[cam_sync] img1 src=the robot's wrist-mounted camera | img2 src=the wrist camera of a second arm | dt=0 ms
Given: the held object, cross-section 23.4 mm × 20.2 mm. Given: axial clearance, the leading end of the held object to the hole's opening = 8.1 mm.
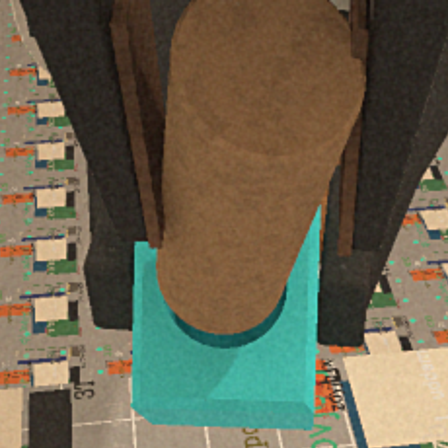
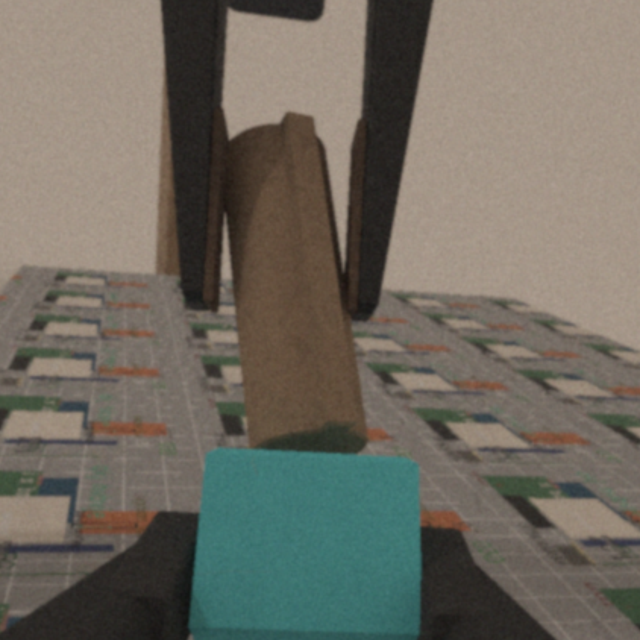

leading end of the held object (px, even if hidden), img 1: (220, 272)
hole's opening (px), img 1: (224, 285)
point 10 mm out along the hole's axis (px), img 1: (219, 269)
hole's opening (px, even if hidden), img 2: (307, 496)
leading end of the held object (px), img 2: (309, 451)
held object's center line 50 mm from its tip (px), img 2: (278, 197)
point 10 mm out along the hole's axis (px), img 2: (310, 440)
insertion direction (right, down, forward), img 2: [-0.01, 0.90, -0.44]
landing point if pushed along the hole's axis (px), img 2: (308, 496)
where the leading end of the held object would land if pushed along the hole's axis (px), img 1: (224, 285)
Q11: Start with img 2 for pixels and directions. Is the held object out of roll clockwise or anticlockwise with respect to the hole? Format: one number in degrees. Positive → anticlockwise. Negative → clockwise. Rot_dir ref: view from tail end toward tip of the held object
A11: 20
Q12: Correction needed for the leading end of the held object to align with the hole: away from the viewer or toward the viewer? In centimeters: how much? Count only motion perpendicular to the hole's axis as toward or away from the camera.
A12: 0.00 cm
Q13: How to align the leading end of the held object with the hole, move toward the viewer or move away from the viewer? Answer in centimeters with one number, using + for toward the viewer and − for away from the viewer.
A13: 0.00
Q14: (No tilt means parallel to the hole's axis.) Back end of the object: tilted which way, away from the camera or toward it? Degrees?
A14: Toward the camera, 6°
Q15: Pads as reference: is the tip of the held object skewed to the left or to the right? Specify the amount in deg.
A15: right, 9 deg
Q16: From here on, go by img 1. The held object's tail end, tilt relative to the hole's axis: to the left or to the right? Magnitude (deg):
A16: right, 9 deg
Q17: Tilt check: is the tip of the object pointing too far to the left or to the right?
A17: left
